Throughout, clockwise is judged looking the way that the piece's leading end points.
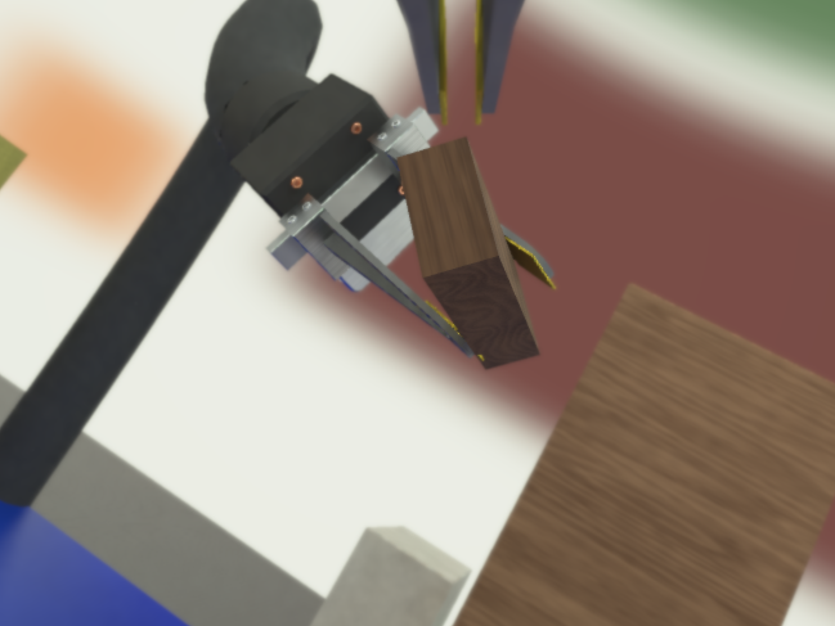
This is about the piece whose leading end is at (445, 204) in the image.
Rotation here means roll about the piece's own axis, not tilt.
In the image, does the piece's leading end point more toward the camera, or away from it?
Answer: toward
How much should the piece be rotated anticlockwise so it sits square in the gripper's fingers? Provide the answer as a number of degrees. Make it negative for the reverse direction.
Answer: -31
